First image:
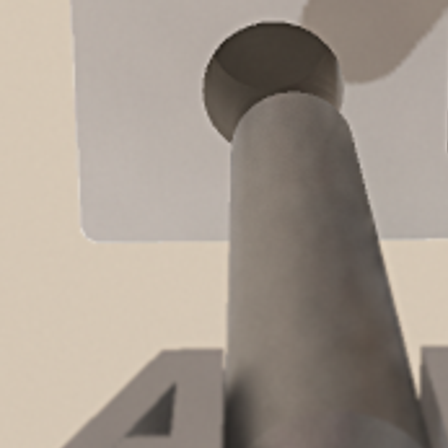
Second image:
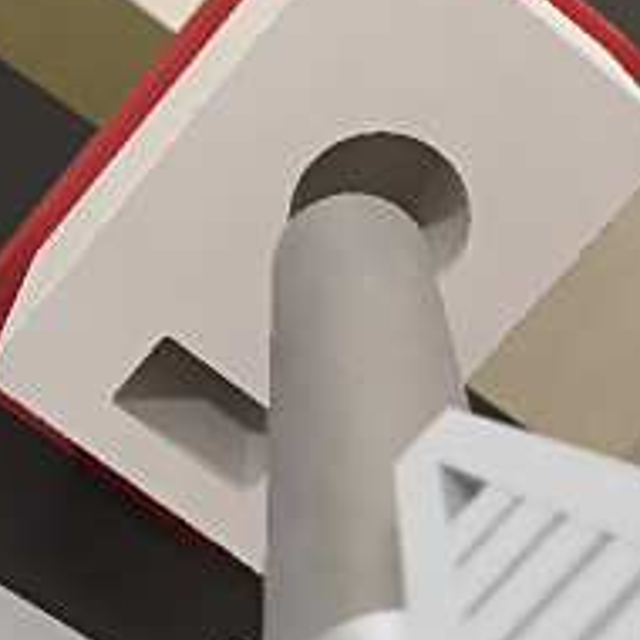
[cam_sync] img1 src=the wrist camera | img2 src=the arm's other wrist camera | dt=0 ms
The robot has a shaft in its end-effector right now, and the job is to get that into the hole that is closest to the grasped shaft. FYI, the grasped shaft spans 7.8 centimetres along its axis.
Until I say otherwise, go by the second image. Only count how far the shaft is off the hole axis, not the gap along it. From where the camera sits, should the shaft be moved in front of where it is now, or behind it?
behind

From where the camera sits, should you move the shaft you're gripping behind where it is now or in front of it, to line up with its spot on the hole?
Behind
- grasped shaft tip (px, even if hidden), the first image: (292, 145)
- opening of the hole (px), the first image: (273, 90)
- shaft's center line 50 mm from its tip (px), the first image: (312, 331)
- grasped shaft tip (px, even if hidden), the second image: (351, 263)
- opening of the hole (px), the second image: (379, 219)
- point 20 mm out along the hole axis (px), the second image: (391, 285)
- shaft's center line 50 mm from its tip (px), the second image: (378, 505)
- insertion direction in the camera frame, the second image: [-0.03, -0.28, 0.96]
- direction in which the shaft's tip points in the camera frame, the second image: [-0.03, -0.28, 0.96]
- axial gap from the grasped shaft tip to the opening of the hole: 14 mm
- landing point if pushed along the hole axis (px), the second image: (346, 217)
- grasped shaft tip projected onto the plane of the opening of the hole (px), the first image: (288, 110)

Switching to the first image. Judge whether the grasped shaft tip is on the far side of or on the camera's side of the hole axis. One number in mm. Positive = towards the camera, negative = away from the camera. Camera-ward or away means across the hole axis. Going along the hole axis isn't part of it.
-3

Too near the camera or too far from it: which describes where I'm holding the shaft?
Too far from it.
